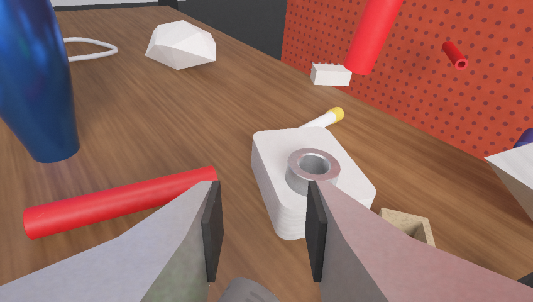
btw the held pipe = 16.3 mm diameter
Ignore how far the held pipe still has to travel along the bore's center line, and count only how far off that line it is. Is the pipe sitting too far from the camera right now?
Yes

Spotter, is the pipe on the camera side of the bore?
No

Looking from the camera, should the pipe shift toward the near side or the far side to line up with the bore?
Near side

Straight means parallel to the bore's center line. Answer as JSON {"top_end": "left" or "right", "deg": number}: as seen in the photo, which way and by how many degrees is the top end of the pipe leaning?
{"top_end": "right", "deg": 7}

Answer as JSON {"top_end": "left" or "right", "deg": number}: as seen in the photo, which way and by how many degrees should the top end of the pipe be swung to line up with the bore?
{"top_end": "left", "deg": 7}

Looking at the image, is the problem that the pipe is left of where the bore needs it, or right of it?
It's right of it.

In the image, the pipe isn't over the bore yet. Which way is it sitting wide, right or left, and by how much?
Right, 10 mm

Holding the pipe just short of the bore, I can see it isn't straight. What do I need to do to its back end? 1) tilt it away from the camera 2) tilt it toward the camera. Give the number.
1

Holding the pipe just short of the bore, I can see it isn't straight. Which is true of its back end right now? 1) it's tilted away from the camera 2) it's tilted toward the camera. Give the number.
2

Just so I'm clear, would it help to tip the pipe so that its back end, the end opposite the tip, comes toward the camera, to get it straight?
No
